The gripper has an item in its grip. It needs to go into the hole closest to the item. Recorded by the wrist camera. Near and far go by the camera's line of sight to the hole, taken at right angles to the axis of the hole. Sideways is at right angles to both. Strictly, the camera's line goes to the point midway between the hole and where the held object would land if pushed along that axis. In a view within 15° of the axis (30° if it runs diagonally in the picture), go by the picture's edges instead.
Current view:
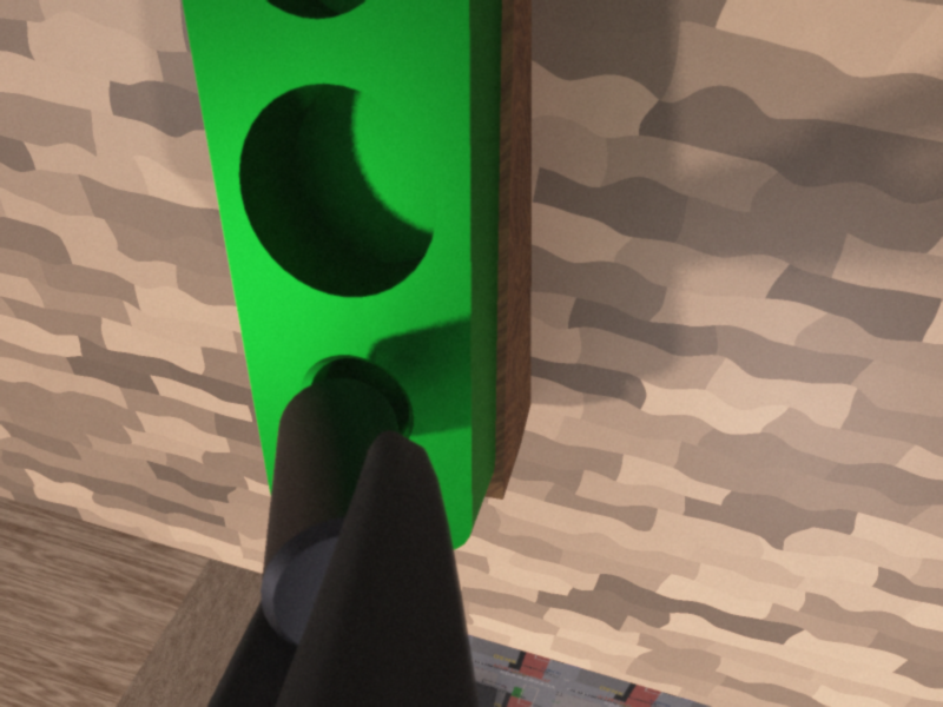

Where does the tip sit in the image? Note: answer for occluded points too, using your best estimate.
(338, 427)

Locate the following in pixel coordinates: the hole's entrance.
(355, 409)

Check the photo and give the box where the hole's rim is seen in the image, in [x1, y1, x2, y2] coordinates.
[306, 361, 406, 454]

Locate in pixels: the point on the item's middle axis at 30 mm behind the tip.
(343, 495)

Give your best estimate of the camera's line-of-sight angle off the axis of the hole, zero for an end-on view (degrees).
40 deg

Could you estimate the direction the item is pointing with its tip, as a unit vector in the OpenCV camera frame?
[-0.22, -0.36, 0.91]

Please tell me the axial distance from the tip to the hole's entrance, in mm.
13.7 mm

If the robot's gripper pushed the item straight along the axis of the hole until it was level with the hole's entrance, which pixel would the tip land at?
(360, 400)

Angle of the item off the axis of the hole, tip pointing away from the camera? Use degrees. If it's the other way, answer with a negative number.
21

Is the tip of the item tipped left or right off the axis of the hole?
left

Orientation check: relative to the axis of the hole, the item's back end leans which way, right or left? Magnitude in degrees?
right, 18 deg

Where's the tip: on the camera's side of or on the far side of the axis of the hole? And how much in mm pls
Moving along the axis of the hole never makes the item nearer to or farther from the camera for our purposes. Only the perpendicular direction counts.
camera's side, 3.4 mm
